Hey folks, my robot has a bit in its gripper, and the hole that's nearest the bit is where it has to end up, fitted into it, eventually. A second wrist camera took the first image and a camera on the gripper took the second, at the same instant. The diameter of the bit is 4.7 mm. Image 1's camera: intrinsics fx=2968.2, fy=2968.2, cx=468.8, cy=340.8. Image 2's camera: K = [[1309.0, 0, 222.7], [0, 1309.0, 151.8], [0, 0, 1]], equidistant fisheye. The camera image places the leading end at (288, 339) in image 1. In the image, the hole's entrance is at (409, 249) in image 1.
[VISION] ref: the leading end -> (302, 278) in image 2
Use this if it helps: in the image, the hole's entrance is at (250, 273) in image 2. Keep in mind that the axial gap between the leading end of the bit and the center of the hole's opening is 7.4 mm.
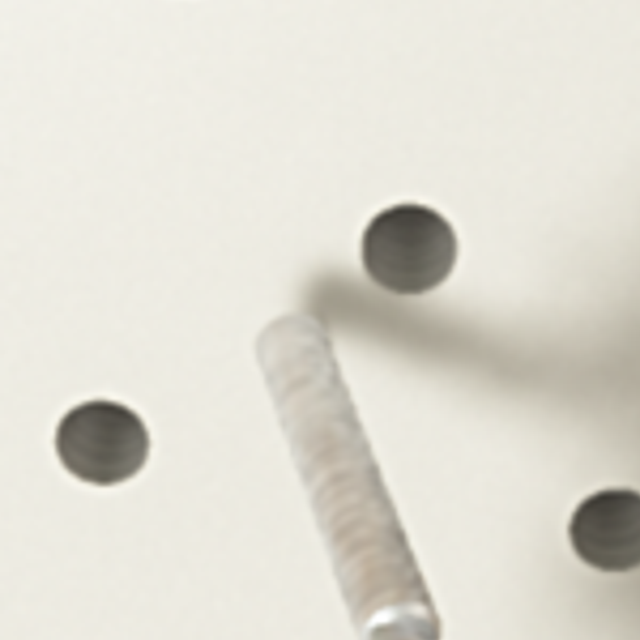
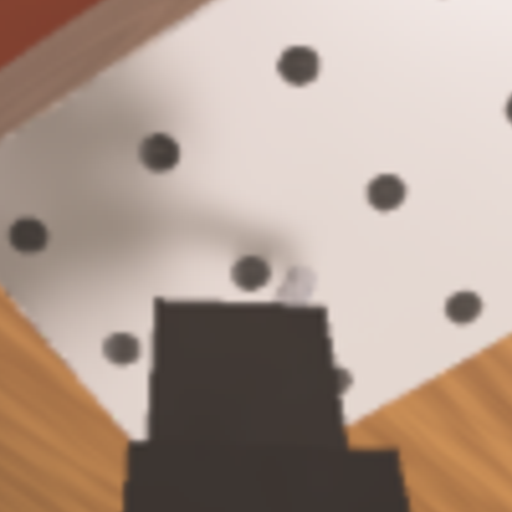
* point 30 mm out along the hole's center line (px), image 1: (406, 450)
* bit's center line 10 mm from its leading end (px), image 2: (290, 300)
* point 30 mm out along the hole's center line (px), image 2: (257, 380)
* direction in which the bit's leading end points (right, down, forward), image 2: [0.23, -0.22, 0.95]
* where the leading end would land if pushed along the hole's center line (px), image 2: (299, 255)
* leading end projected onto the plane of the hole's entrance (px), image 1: (293, 294)
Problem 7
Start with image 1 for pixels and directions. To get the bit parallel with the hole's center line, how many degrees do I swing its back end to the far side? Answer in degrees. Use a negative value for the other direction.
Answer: -10
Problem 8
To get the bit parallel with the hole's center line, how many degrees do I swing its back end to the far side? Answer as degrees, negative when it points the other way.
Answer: -10
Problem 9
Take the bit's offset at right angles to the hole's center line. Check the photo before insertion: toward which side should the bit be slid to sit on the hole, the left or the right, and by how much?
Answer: The right, 7 mm
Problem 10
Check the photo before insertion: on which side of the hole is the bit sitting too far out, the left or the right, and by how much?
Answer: The left, 7 mm
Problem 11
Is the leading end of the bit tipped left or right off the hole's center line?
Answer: left
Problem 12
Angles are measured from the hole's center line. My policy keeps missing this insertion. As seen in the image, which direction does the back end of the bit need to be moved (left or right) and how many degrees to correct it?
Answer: Left, 15 degrees
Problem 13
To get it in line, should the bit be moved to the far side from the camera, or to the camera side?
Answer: To the camera side, 4 mm.
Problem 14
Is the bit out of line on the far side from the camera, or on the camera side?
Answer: On the far side from the camera, 4 mm.
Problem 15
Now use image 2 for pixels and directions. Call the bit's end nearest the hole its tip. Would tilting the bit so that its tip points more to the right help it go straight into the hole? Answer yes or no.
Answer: no
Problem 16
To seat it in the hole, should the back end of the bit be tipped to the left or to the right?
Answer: right
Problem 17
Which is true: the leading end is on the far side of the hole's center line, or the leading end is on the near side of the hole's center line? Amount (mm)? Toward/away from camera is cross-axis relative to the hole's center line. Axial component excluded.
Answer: near side, 2 mm
